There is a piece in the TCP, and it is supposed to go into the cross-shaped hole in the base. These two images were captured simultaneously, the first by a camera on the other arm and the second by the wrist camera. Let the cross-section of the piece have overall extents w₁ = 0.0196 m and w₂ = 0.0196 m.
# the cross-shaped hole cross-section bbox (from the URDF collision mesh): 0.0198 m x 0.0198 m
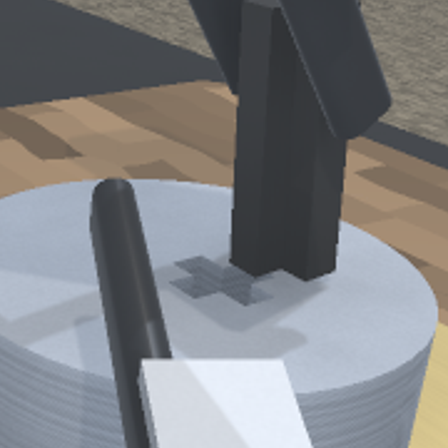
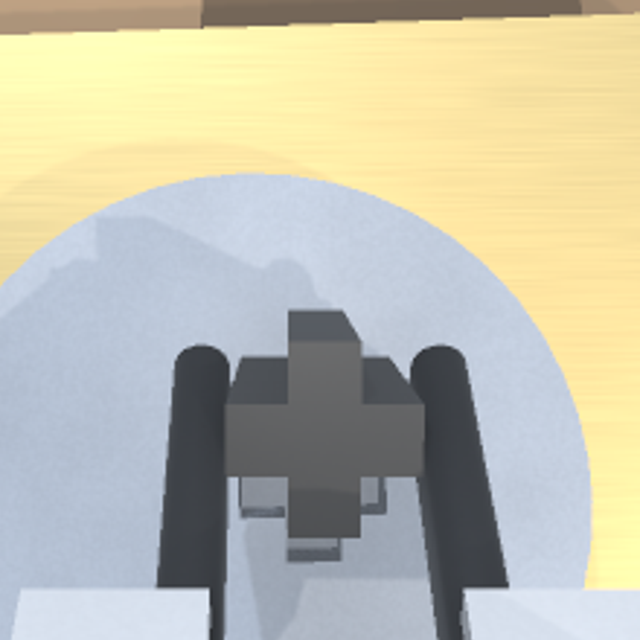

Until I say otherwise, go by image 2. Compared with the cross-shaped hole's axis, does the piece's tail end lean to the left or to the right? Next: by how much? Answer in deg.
1° left
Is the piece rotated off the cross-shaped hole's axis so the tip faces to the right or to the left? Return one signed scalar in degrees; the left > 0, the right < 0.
-1
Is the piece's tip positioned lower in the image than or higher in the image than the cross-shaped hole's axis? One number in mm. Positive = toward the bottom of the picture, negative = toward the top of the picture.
-14.1
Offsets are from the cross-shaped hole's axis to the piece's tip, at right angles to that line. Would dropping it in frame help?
Yes
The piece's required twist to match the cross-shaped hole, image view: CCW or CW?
CCW
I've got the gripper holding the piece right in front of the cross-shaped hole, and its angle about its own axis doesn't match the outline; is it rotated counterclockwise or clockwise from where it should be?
It's rotated 2° clockwise from where it should be.
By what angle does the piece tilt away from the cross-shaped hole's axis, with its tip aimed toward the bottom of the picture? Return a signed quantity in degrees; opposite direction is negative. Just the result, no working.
-6
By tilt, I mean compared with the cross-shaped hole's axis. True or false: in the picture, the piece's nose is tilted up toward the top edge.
True
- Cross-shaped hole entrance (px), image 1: [222, 279]
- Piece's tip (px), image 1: [282, 256]
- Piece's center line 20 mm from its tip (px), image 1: [289, 159]
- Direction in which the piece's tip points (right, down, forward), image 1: [0.07, 0.90, 0.43]
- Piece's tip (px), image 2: [315, 383]
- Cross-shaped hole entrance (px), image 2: [312, 488]
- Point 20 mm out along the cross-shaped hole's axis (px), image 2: [317, 502]
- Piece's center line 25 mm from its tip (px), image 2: [319, 407]
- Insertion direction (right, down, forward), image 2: [0.01, -0.03, 1.00]
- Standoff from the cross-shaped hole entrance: 2.1 mm
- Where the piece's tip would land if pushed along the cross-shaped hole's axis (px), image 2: [314, 383]
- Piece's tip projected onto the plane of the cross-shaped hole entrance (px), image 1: [280, 266]
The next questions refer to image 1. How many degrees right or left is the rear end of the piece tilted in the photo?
4° left.
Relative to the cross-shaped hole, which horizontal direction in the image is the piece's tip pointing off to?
Right
